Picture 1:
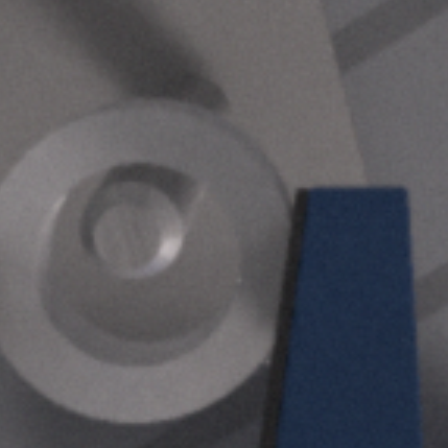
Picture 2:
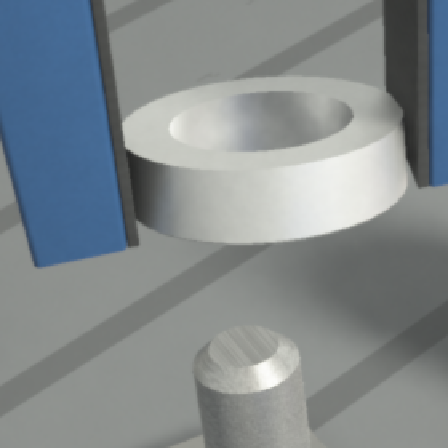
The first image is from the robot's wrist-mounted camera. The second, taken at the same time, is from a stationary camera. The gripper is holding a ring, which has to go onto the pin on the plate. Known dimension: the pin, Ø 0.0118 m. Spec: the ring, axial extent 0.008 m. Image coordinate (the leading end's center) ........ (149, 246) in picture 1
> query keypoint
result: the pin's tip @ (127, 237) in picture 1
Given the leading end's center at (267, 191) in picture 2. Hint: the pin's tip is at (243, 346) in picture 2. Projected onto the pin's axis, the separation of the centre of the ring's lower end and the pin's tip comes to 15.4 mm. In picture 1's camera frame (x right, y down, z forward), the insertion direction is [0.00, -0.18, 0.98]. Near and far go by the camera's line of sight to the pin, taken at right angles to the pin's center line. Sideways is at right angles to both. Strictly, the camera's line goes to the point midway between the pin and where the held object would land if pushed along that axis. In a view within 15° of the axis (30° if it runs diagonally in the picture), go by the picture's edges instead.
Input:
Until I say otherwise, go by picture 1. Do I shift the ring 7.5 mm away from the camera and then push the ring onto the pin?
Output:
Not yet. Tilt the ring's back end 11° away from the camera, pivoting on its leading end. Then make that move, and slide it straight on.
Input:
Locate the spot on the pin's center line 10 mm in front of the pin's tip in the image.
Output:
(108, 275)
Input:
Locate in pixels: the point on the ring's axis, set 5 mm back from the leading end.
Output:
(142, 257)
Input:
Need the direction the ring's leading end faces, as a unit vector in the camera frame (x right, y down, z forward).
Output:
[-0.07, 0.00, 1.00]
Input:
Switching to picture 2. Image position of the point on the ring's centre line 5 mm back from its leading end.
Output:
(263, 148)
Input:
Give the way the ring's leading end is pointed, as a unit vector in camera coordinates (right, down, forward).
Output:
[0.06, 0.92, 0.38]
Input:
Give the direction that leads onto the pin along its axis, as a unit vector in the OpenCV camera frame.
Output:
[0.07, 0.83, 0.55]
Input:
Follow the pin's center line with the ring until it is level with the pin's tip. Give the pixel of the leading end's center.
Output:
(282, 308)
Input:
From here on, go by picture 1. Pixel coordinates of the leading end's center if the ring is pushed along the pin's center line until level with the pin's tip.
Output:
(175, 190)
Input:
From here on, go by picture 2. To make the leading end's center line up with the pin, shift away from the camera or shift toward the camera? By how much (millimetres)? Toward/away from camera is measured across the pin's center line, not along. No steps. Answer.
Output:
toward, 6.3 mm
